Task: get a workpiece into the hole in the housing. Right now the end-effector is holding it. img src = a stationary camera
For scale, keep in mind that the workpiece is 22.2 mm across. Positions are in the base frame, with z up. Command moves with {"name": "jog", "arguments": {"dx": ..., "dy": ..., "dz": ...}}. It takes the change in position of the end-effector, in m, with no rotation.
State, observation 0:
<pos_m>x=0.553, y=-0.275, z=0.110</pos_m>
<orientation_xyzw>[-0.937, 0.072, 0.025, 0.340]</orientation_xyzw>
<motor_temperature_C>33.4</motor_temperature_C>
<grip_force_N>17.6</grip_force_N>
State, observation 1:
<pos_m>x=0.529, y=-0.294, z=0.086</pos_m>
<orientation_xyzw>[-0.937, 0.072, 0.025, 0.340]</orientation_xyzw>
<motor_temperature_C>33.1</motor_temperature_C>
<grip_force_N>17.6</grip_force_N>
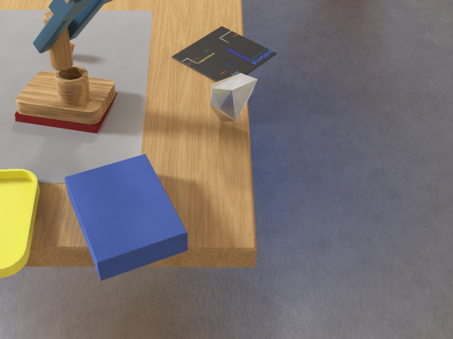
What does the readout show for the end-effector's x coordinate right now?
0.529 m

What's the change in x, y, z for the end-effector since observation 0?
x=-0.024, y=-0.019, z=-0.024
